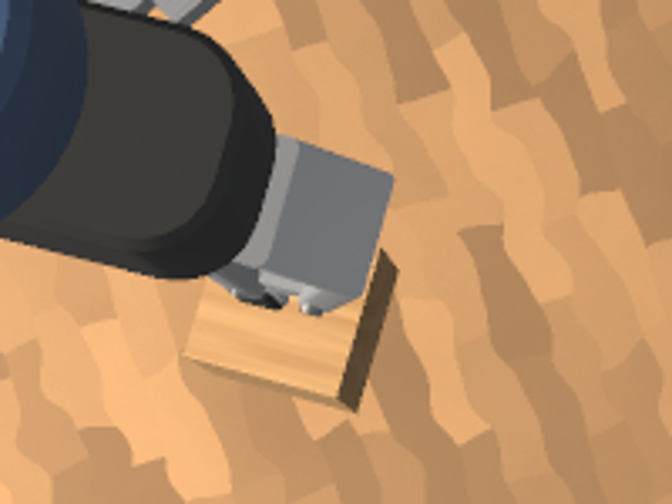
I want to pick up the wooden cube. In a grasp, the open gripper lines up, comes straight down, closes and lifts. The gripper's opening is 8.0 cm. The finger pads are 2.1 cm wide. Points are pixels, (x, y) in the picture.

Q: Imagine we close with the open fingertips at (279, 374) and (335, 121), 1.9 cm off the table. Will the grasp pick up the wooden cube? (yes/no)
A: no
